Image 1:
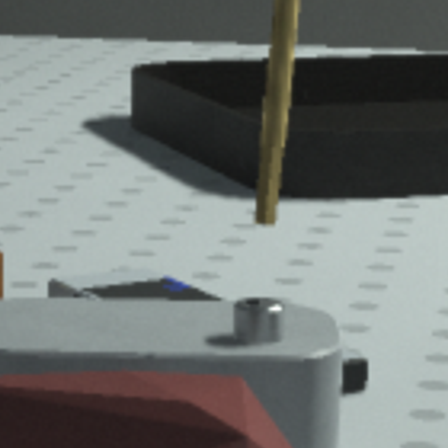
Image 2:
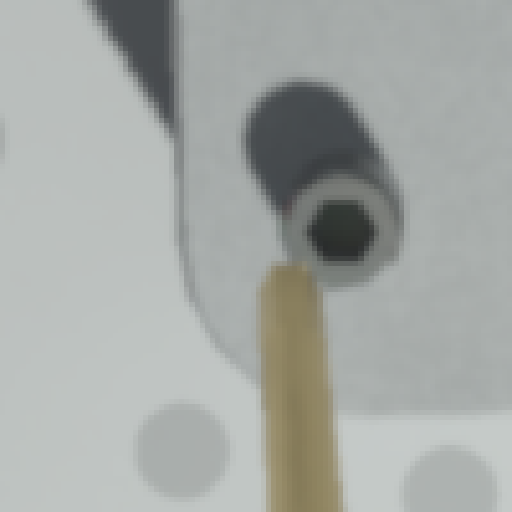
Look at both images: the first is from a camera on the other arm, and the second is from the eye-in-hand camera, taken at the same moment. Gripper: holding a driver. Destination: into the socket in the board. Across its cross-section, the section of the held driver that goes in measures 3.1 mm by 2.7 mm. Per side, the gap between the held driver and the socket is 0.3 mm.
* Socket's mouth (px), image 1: (259, 302)
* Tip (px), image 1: (264, 224)
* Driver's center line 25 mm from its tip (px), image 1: (284, 24)
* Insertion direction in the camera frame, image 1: [-0.01, 0.94, 0.34]
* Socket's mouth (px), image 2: (341, 232)
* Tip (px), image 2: (289, 289)
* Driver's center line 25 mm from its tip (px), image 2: (303, 475)
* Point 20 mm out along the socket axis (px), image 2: (325, 331)
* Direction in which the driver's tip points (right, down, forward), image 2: [-0.08, -0.05, 1.00]
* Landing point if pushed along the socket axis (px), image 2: (300, 238)
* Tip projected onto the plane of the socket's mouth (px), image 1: (261, 306)
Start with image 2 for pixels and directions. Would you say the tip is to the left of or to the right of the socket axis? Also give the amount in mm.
Left, 2.2 mm
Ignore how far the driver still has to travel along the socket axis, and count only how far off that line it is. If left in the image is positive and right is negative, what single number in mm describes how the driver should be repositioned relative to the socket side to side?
-2.2 mm
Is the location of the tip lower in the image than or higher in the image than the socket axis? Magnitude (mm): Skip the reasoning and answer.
Lower, 0.3 mm
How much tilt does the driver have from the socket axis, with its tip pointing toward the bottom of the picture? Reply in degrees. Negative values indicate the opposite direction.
-4
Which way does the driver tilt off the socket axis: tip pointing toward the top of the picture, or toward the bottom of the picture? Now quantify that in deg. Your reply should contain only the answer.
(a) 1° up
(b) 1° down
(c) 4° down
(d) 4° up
d
